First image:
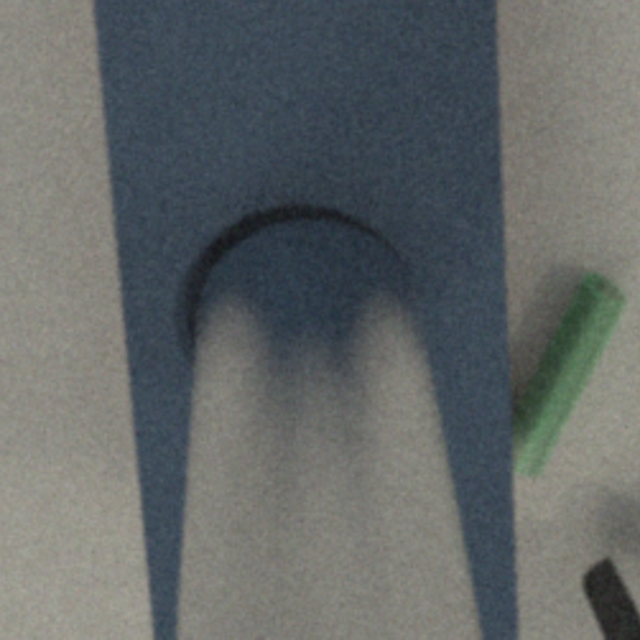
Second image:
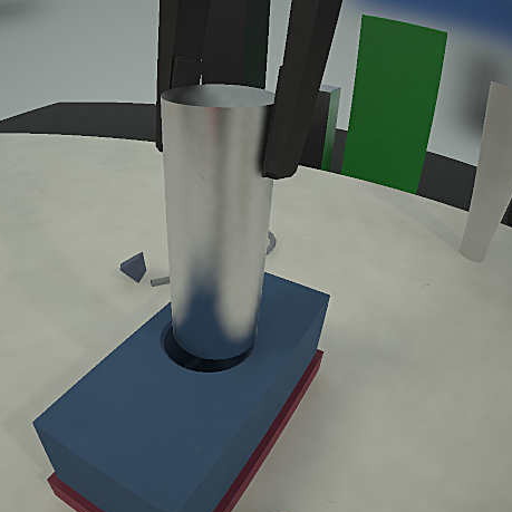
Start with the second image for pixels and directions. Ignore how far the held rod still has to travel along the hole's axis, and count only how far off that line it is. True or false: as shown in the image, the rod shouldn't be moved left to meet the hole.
False
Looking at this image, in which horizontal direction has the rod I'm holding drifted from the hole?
To the right.
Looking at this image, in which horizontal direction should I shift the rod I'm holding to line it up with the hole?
To the left.
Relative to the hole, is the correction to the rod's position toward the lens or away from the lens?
Toward the lens
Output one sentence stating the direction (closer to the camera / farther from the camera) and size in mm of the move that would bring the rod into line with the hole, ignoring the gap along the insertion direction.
Move it 1 mm closer to the camera.
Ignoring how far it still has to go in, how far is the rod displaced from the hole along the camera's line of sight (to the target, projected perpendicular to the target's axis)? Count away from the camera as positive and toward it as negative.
+1 mm
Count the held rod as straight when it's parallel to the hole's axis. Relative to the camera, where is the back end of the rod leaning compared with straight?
Toward the camera
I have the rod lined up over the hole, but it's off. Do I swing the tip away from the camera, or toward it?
Toward the camera.
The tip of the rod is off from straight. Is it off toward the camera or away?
away
